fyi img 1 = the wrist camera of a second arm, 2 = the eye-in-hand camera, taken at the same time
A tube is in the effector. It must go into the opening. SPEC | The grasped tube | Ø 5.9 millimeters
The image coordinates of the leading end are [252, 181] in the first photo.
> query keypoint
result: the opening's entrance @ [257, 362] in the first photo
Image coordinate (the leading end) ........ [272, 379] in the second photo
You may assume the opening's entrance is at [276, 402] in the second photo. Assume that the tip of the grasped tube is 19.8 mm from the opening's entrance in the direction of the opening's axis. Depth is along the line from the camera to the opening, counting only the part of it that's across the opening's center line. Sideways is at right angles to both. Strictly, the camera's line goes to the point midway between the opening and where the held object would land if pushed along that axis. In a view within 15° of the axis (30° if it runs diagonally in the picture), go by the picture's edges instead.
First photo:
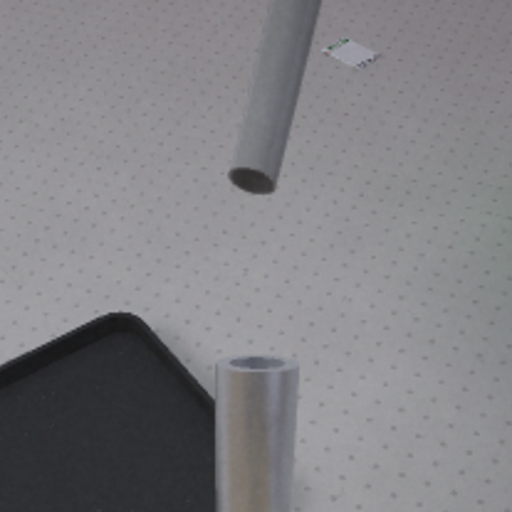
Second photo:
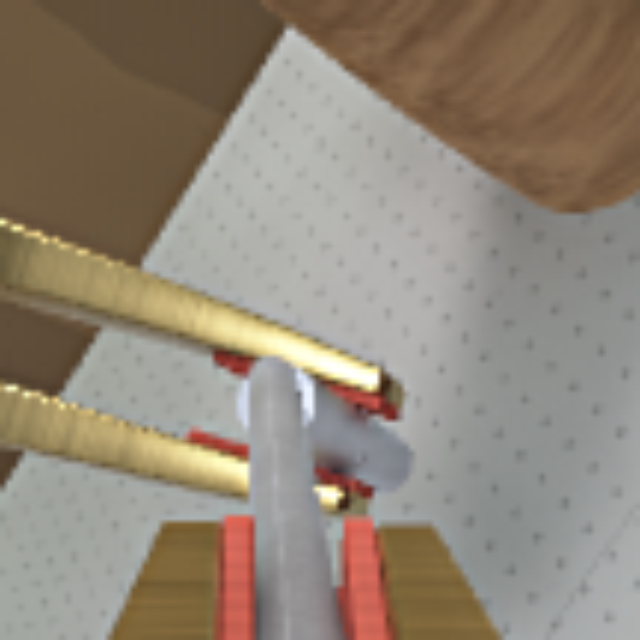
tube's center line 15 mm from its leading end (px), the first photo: [284, 48]
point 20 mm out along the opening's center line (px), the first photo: [262, 177]
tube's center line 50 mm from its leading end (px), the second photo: [282, 476]
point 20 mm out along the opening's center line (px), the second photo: [228, 374]
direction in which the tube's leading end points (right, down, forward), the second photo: [0.03, -0.33, 0.94]
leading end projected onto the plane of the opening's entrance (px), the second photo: [316, 406]
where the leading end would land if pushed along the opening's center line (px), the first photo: [248, 354]
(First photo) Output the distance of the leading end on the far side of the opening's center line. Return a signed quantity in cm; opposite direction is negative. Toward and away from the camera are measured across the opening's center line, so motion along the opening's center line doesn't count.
0.55
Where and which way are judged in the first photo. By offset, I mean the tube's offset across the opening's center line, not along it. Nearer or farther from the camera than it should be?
farther
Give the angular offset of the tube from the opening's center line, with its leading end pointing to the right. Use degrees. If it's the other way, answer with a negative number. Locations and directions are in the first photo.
-13
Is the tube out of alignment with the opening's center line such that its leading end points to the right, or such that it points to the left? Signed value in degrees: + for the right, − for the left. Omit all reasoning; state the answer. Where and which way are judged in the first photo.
-13
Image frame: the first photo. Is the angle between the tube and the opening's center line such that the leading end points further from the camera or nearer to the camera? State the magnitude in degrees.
nearer, 24°
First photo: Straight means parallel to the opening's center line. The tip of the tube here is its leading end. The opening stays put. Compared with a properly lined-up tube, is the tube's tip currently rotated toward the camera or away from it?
The tip is rotated 24° toward the camera.
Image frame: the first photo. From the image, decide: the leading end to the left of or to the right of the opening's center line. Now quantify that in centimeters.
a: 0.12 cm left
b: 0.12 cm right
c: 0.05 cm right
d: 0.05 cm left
a
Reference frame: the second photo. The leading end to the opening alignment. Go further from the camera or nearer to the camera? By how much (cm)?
further, 0.52 cm
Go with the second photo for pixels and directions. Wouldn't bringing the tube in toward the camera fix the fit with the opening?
No
